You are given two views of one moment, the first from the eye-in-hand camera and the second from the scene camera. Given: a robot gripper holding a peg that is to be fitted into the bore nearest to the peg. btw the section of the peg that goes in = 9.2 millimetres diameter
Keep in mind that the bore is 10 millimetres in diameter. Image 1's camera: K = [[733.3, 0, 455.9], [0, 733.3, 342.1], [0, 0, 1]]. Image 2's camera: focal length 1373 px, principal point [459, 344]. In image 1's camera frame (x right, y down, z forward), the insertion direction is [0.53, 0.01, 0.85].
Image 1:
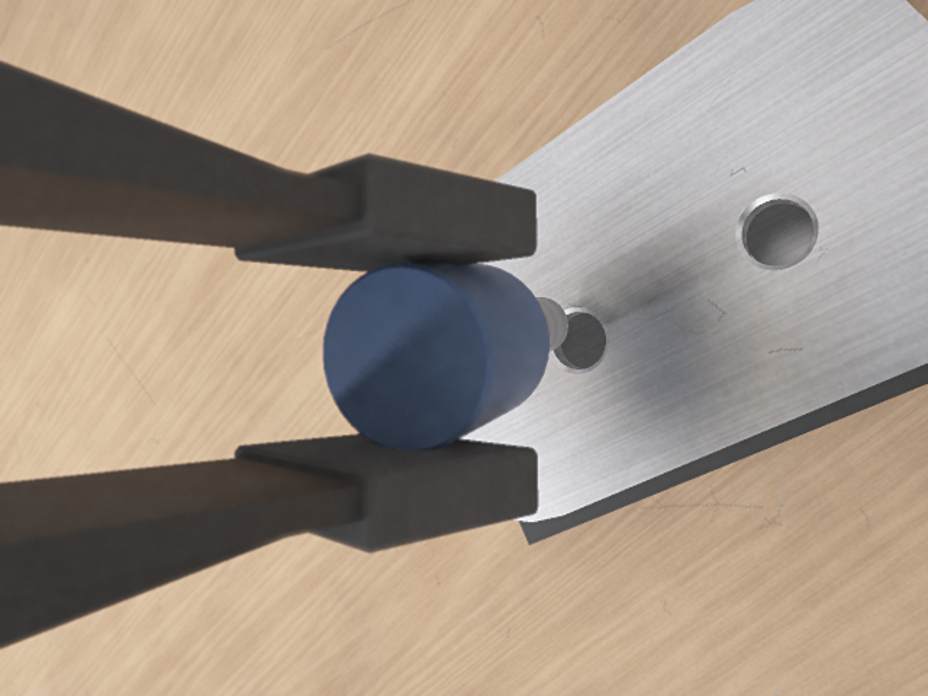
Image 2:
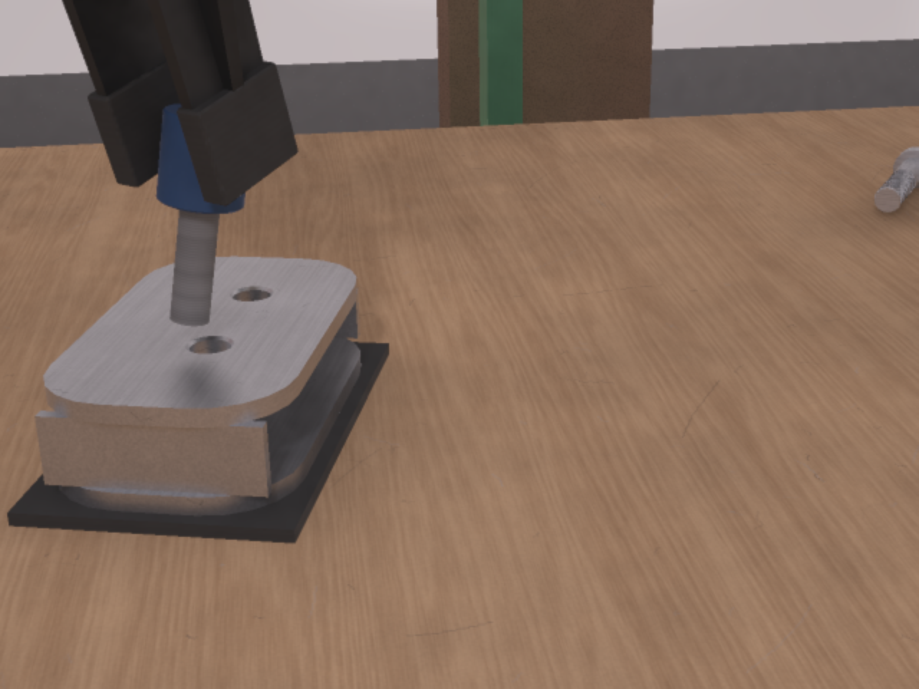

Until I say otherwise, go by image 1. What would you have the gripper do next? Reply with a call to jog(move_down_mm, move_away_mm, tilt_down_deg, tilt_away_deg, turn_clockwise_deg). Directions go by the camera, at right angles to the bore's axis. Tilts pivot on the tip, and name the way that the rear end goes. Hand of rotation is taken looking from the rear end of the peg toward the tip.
jog(2.3, -3.5, -6, 8, 0)
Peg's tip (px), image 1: [540, 325]
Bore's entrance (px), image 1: [576, 340]
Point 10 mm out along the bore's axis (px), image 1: [552, 339]
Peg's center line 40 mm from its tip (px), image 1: [439, 350]
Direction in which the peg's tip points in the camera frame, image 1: [0.40, -0.09, 0.91]
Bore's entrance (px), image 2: [210, 344]
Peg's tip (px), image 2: [189, 319]
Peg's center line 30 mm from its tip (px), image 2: [200, 196]
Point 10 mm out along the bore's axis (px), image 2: [206, 305]
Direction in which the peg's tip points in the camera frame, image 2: [-0.15, 0.93, 0.32]
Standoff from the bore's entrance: 7.1 mm
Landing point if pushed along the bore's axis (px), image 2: [192, 347]
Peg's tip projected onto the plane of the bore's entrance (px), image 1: [558, 326]
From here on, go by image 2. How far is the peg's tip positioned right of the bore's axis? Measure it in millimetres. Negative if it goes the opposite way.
-4.2
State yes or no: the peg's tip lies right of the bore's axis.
No
